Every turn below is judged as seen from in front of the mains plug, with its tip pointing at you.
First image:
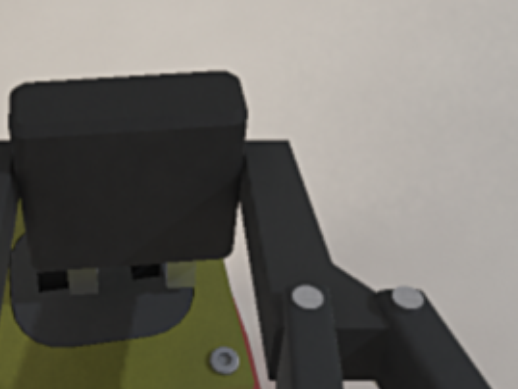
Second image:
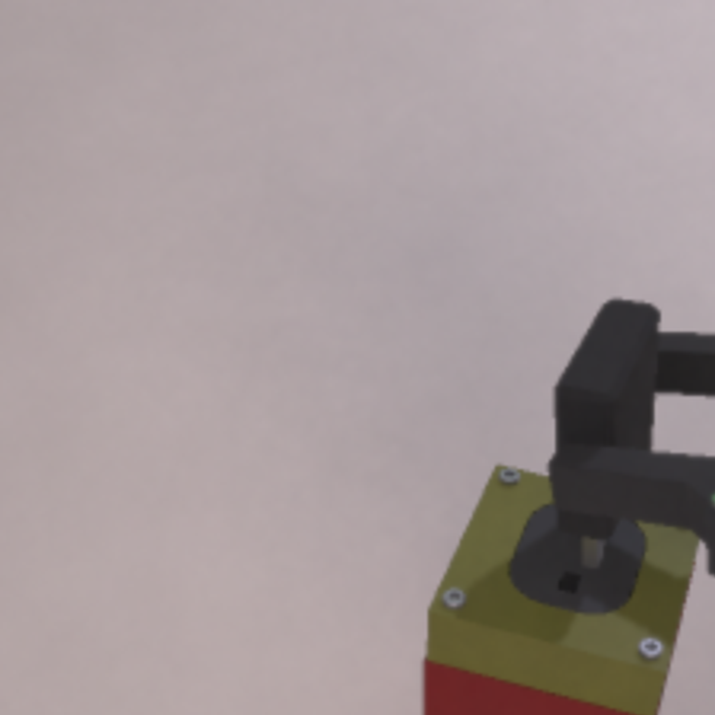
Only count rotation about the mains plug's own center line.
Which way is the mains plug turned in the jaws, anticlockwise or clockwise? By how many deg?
Clockwise, 4°

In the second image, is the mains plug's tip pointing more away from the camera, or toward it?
Away

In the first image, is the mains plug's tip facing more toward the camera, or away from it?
Away
